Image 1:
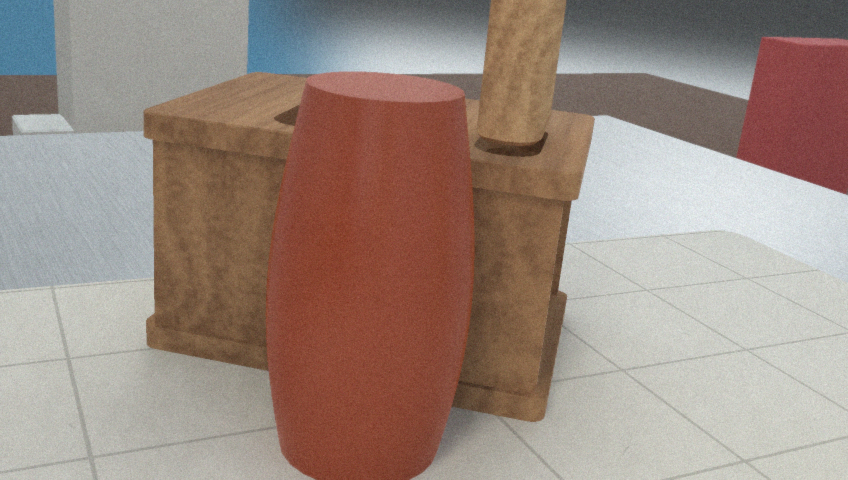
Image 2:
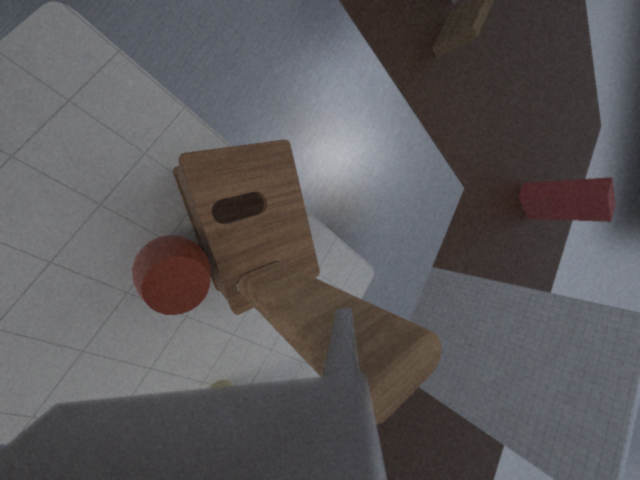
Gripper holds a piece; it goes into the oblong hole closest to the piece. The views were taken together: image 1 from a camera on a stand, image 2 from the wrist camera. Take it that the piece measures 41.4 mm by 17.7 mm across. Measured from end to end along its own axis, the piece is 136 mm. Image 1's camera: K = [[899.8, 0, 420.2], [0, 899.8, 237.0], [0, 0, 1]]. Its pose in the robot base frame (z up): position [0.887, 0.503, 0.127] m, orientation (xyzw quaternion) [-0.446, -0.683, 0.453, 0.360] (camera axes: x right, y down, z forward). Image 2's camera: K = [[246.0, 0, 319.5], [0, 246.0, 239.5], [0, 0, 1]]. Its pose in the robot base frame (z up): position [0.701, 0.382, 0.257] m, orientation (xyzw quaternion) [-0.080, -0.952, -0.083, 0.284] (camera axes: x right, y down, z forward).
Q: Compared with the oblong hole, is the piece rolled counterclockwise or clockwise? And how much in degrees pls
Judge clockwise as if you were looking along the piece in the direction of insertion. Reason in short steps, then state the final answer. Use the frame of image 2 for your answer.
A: Across its leading end, its midline runs from [239, 288] to [284, 269]
Matched to the oblong hole, that would run from [239, 288] to [284, 269]
So it's rolled about 0°
Final answer: 0°

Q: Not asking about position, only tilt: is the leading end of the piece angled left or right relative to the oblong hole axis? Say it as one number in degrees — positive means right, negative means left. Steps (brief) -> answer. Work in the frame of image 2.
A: Leading end at [263, 278]
50 mm back along its center line: [292, 297]
If it were straight, that would be at [292, 297]
The difference has a component of 0.4 px left
At about 1.46 px/mm, that's 0.4 / 1.46 = 0.3 mm
Its tail end leans asin(0.3 / 50) = 0° that way
Final answer: 0
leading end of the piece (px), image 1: [513, 129]
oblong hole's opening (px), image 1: [512, 139]
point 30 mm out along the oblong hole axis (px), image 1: [526, 31]
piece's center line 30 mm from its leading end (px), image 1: [527, 21]
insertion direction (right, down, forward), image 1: [-0.09, 0.94, 0.33]
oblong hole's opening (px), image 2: [262, 277]
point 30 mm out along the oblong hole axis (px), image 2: [277, 287]
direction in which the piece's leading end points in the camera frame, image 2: [-0.55, -0.12, 0.83]
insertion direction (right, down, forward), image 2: [-0.55, -0.11, 0.83]
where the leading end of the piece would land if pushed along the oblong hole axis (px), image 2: [262, 277]
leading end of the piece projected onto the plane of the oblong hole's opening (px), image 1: [512, 139]
